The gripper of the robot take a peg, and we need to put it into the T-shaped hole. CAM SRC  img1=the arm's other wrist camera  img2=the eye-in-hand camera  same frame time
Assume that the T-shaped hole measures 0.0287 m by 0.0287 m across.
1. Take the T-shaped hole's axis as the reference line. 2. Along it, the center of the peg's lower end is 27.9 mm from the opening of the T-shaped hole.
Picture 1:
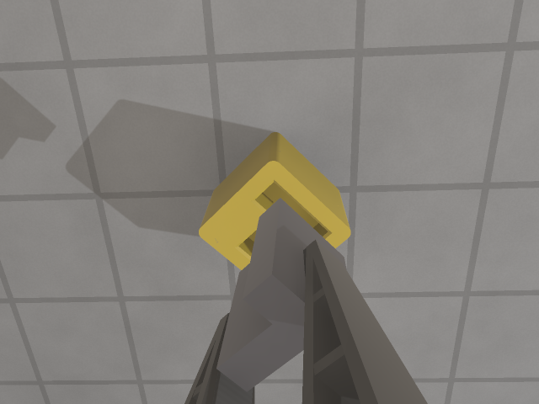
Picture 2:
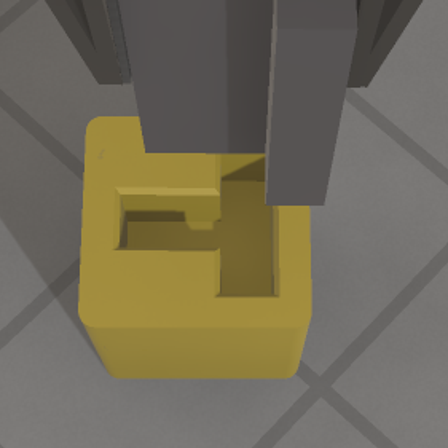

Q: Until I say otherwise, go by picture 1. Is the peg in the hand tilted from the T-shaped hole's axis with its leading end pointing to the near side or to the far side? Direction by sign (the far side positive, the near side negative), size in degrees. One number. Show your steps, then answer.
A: If it were straight, the peg would be seen about 32° from end-on
It's seen about 30° from end-on
Its rear end leans 32 - 30 = 2° to the near side, so its leading end points to the far side
So: 2

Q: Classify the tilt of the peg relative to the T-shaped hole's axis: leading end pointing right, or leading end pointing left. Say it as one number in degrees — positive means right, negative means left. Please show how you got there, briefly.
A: Leading end at (280, 255)
30 mm back along its center line: (275, 316)
If it were straight, that would be at (279, 319)
The difference has a component of 4.2 px left
At about 4.02 px/mm, that's 4.2 / 4.02 = 1.0 mm
Its rear end leans asin(1.0 / 30) = 2° that way, so its leading end points right
So: 2

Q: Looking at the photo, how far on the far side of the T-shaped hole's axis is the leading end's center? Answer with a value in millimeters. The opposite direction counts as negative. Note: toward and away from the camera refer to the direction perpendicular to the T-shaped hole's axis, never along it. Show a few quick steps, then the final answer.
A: Picture 1: leading end at (280, 255), T-shaped hole at (274, 232)
Picture 2: leading end at (234, 126), T-shaped hole at (196, 219)
Let g be the gap along the axis, d the offset away from picture 1's camera, and s the offset to the right in picture 1
s ≈ 2.4 mm
In picture 1 it looks 7.0 mm out along the axis: 0.48 g + 0.88 d - 0.01 s = 7.0
In picture 2 it looks 13.9 mm out along the axis: 0.41 g - 0.55 d - 0.72 s = 13.9
Solving: g = 28.2 mm, d = -7.4 mm
So: -7.4

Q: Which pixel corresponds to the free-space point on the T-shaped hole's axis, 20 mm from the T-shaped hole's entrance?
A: (273, 261)

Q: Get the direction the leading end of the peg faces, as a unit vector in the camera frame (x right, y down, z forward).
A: [0.06, -0.39, 0.92]

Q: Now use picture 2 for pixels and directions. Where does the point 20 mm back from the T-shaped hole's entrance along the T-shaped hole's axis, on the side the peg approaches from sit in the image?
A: (191, 168)

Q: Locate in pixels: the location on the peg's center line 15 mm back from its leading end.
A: (233, 68)

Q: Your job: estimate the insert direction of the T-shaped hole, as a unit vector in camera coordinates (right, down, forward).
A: [-0.04, 0.25, 0.97]

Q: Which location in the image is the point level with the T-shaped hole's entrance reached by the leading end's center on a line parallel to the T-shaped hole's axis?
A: (234, 203)

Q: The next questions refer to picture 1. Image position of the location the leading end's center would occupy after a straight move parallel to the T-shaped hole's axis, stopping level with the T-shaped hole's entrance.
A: (281, 215)

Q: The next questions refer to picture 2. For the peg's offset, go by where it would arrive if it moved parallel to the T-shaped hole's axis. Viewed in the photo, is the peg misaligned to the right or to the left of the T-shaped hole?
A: Right

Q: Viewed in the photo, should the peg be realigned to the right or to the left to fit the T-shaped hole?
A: Left

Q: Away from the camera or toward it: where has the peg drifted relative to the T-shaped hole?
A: Away from it

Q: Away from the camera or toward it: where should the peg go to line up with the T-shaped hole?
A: Toward it
